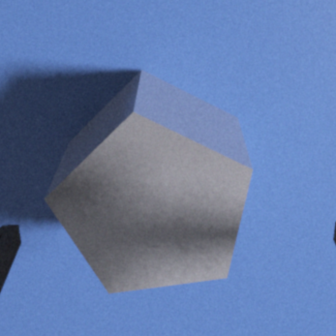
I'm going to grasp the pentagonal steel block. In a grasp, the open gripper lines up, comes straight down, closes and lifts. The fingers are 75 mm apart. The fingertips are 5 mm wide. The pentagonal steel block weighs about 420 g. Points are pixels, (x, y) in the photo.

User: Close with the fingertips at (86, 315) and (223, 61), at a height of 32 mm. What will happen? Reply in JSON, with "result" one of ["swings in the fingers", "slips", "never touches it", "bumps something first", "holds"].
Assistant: {"result": "holds"}
